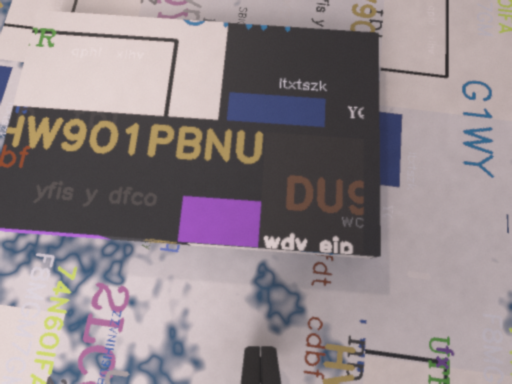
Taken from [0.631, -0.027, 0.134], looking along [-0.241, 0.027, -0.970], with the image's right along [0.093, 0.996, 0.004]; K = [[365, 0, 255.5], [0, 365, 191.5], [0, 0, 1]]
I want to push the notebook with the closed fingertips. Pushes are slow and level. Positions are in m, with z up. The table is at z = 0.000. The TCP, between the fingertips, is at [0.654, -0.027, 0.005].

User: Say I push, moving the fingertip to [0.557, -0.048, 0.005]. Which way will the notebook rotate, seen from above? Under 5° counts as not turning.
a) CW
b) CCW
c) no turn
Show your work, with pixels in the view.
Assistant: The push goes from [260, 354] to [182, 93].
In the view, it goes mostly up.
The center of mass is at [197, 129].
The push's line passes through the center of mass.
Pushing up, through the center of mass, slides it with almost no turn.
Answer: c

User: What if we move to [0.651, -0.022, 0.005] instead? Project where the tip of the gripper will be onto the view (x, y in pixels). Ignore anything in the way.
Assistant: [276, 341]

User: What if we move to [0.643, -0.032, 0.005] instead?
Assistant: [242, 319]
